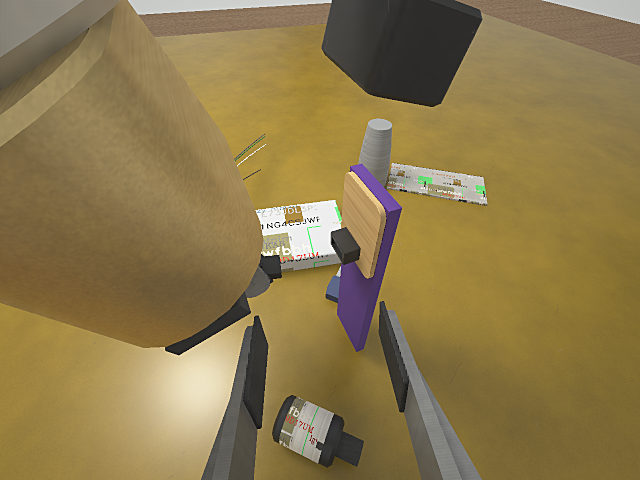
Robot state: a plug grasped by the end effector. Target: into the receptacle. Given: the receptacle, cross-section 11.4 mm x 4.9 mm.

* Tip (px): (280, 266)
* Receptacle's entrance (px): (336, 248)
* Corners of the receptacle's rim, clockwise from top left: (331, 236), (342, 253), (341, 260), (331, 243)
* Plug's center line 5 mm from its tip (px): (270, 267)
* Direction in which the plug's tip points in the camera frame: [0.98, -0.10, 0.16]
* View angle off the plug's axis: 89°
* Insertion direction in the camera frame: [0.92, -0.29, 0.27]
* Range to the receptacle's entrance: 14.4 cm
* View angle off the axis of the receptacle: 72°
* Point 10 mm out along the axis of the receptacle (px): (317, 254)
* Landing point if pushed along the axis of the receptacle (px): (333, 248)

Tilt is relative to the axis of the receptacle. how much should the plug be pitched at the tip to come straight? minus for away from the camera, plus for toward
-6°

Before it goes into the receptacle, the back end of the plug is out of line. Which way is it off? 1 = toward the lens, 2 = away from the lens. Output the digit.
2

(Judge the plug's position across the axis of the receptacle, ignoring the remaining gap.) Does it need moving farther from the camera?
No.
